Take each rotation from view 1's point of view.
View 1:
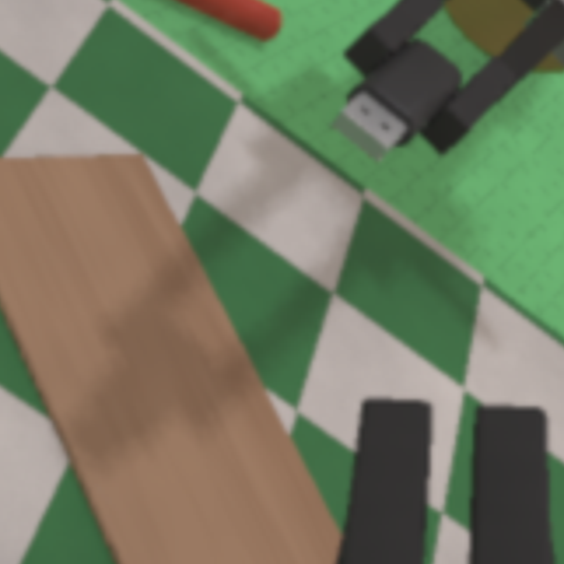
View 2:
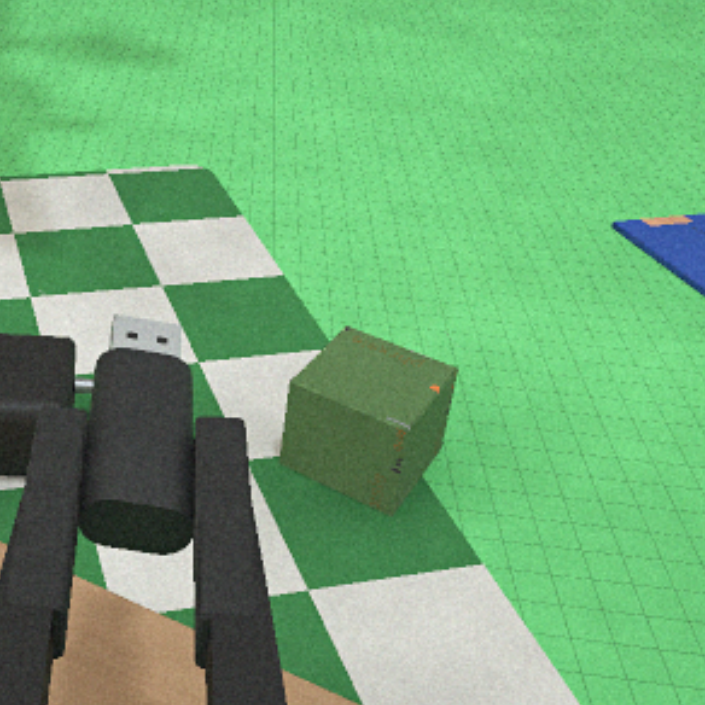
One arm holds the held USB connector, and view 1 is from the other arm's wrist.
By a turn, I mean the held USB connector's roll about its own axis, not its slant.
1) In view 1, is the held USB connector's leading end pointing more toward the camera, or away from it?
Toward

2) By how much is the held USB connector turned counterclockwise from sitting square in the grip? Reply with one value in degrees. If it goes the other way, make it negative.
7.7

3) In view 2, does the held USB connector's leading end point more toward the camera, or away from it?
Away
